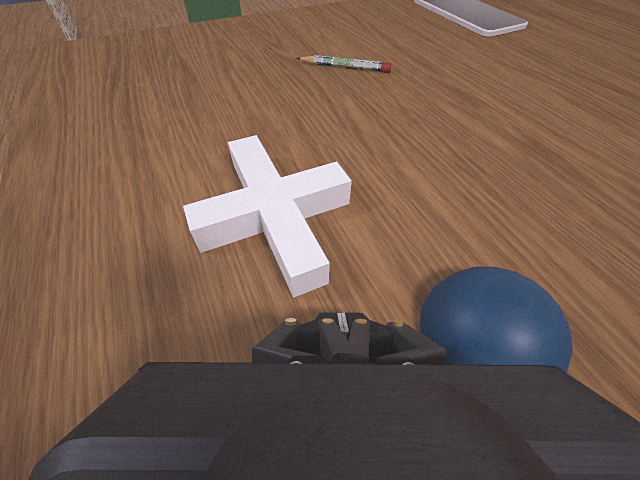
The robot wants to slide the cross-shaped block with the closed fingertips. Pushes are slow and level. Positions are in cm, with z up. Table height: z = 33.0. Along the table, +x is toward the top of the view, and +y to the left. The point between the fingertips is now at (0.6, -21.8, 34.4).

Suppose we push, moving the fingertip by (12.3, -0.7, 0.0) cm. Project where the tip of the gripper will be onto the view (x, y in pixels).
(343, 168)

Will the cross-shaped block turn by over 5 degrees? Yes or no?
Yes
